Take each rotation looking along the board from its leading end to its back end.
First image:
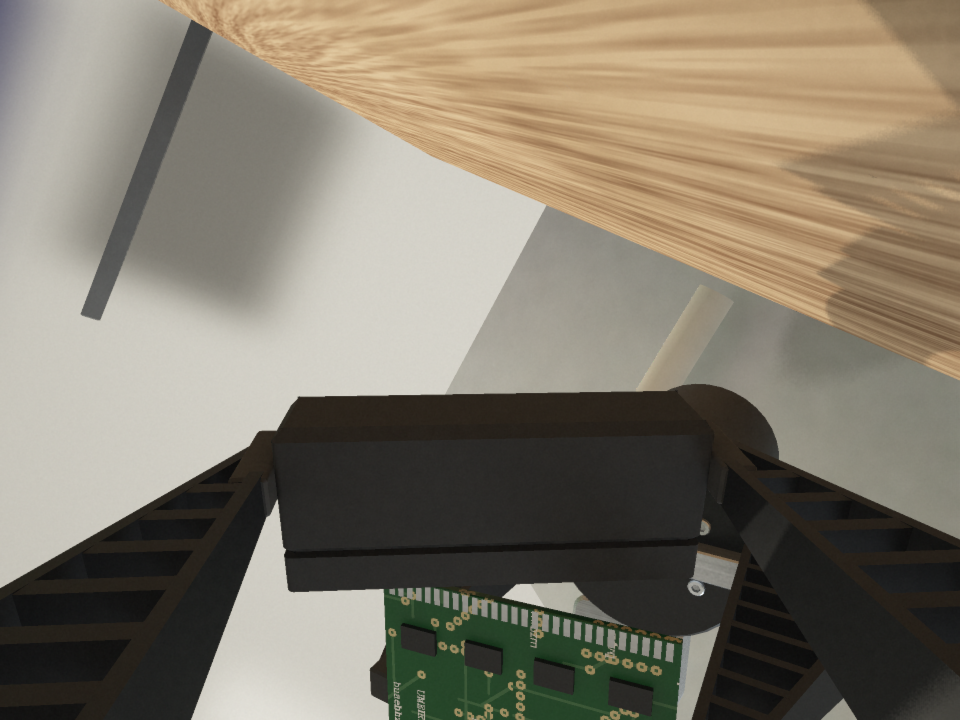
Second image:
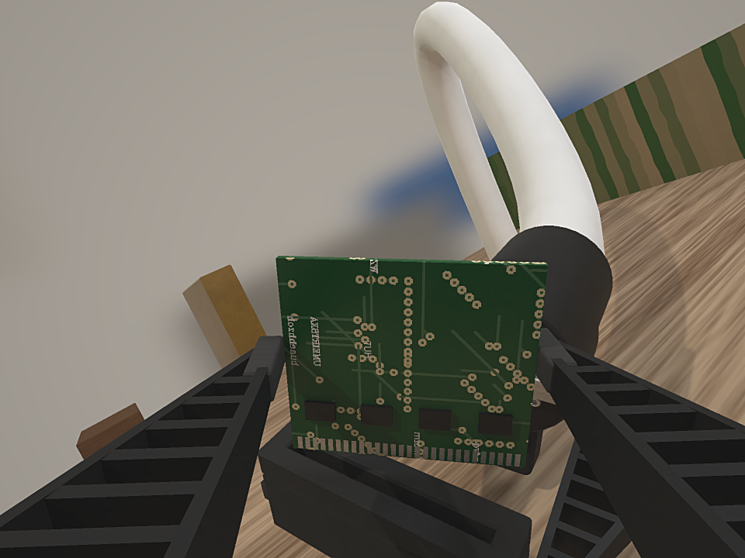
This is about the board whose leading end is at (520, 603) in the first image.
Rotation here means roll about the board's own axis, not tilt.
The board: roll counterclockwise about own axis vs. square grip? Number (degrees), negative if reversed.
9.8
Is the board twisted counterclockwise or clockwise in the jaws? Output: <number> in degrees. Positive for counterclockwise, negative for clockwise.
9.8
